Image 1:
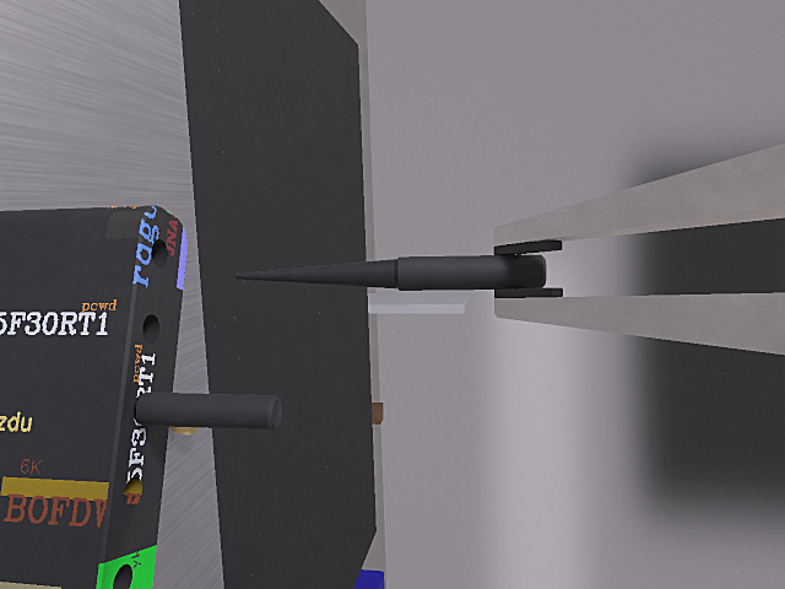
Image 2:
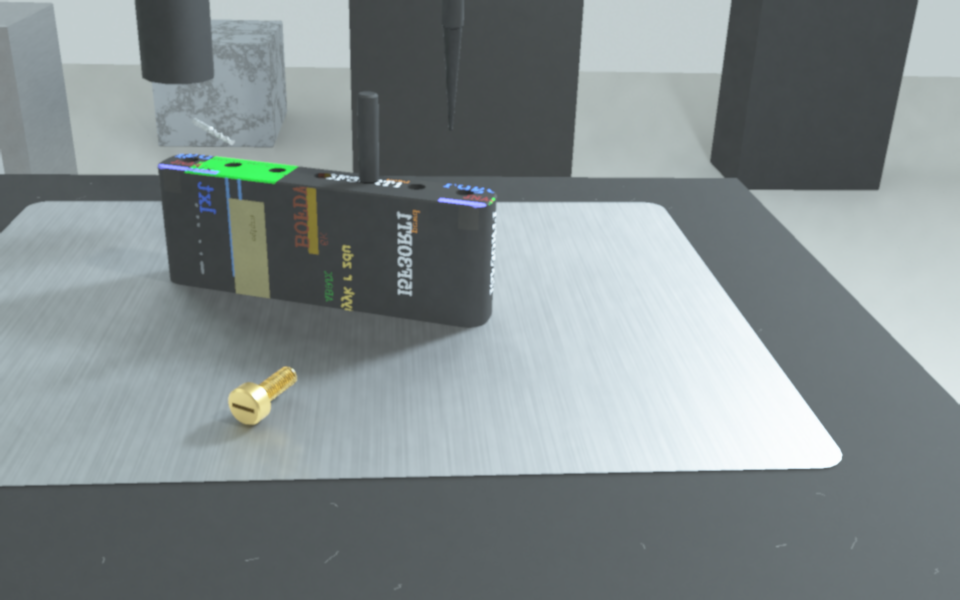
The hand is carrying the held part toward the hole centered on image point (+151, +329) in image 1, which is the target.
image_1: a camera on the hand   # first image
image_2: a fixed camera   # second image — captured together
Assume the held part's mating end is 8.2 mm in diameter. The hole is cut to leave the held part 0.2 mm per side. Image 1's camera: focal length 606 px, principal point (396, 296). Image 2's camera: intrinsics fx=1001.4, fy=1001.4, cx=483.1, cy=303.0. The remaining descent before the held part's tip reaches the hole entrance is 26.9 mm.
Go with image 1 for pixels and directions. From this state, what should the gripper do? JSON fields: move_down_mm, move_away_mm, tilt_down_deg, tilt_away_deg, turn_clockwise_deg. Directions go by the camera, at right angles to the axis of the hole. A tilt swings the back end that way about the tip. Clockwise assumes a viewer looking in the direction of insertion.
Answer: {"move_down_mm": 15.2, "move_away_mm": 0.7, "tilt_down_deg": 0, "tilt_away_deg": -5, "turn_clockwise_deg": 0}
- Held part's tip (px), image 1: (236, 276)
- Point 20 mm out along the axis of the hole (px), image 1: (214, 329)
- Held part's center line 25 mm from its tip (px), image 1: (322, 274)
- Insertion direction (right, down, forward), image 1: [-0.98, 0.01, 0.18]
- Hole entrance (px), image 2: (416, 186)
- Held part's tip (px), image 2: (450, 130)
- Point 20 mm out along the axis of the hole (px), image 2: (416, 143)
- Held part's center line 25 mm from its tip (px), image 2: (451, 74)
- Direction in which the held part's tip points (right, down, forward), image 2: [-0.03, 0.87, 0.50]
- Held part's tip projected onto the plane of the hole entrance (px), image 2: (449, 188)
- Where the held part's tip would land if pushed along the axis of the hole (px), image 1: (149, 277)
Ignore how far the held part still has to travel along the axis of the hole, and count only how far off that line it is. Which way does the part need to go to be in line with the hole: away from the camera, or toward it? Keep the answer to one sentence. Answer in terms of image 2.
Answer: It needs to go away from the camera.
